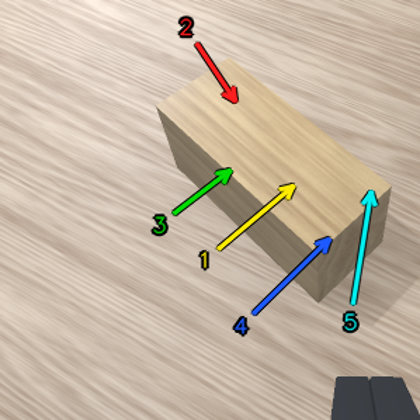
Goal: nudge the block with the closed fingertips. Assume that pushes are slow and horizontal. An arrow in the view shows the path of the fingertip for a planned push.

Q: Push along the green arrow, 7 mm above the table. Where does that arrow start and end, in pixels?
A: From (174, 212) to (229, 171)

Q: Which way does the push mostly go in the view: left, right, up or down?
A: right

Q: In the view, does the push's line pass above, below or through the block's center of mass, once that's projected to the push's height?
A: Above it

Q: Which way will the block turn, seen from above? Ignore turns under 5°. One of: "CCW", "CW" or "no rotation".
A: CW
